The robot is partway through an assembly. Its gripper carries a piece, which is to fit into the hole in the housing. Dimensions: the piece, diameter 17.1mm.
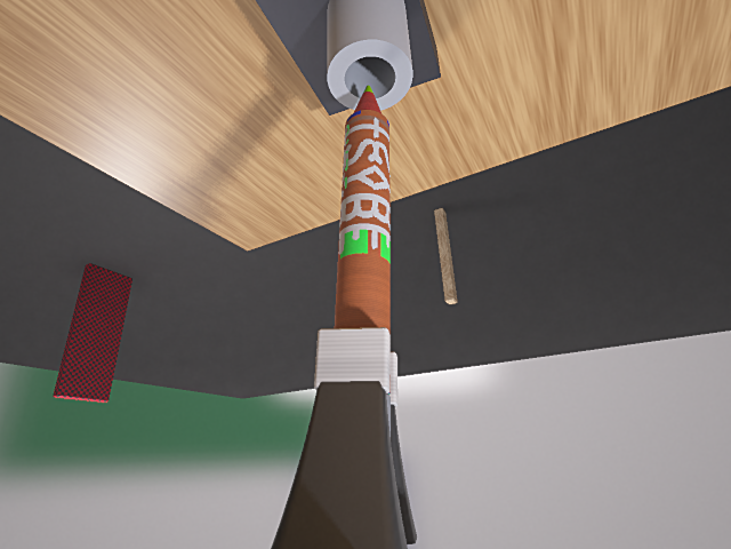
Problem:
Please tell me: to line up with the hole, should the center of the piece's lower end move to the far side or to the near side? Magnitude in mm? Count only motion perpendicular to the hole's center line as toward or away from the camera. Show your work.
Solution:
Leading end at [368, 86], hole at [370, 79]
Gap along the axis ≈ 2.8 mm
Pushed straight in, it lands at [368, 81]
Its miss has a component of 2.5 px to the far side
Scale that way ≈ 2.06 px/mm
Offset = 2.5 / 2.06 = 1.2 mm
Final answer: Near side, 1.2 mm
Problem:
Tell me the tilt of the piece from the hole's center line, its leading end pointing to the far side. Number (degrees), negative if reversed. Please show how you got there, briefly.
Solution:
If it were straight, the piece would be seen about 42° from end-on
It's seen about 41° from end-on
Its tail end leans 42 - 41 = 1° to the near side, so its leading end points to the far side
Final answer: 1
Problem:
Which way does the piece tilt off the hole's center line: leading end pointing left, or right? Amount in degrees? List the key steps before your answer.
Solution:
Leading end at [368, 86]
50 mm back along its center line: [365, 188]
If it were straight, that would be at [374, 189]
The difference has a component of 8.1 px left
At about 2.8 px/mm, that's 8.1 / 2.8 = 2.9 mm
Its tail end leans asin(2.9 / 50) = 3° that way, so its leading end points right
Final answer: Right, 3°
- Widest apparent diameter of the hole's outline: 51 px
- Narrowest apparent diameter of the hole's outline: 43 px
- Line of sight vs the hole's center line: 41°
